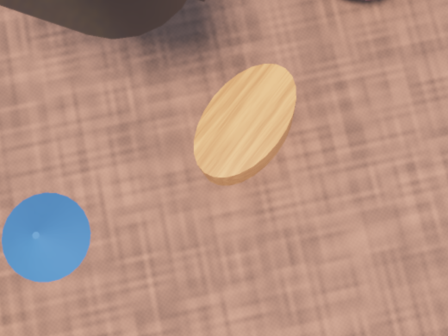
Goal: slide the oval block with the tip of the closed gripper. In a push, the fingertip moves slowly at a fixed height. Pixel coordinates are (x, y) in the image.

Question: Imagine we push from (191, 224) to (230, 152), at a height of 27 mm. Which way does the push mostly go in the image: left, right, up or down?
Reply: up

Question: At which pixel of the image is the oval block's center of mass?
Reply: (246, 126)

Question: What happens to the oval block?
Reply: It slides along with almost no turn.
